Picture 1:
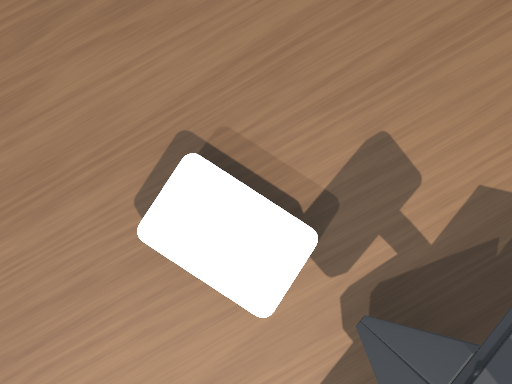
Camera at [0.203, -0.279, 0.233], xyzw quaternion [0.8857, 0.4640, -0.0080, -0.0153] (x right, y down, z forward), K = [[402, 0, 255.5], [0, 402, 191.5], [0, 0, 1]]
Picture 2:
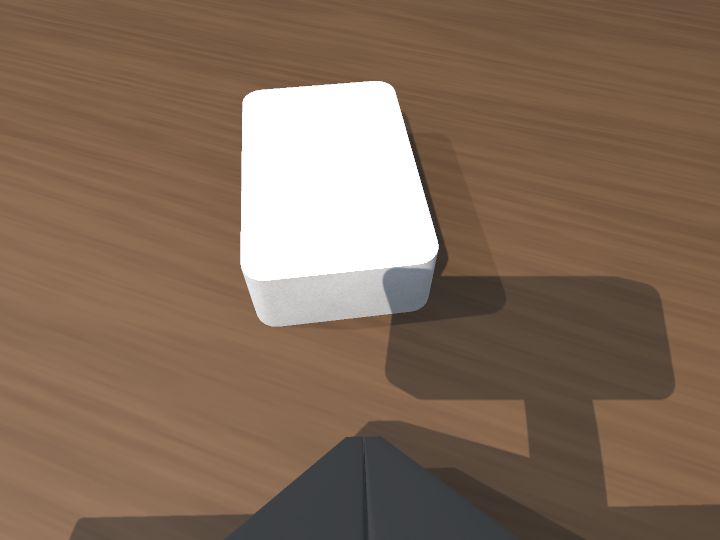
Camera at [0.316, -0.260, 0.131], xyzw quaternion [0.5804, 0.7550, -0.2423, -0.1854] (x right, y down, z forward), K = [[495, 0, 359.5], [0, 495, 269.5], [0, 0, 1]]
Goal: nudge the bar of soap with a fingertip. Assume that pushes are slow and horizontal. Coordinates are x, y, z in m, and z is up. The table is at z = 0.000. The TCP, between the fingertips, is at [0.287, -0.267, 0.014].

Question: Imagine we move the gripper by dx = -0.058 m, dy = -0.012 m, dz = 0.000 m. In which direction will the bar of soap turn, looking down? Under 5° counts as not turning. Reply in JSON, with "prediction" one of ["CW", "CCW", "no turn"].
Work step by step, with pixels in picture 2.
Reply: The push goes from [363, 460] to [374, 252].
In picture 2, it goes mostly up.
The center of mass is at [330, 192].
The push's line passes right of the center of mass.
Pushing up, right of the center of mass, turns it counterclockwise.
Answer: {"prediction": "CCW"}
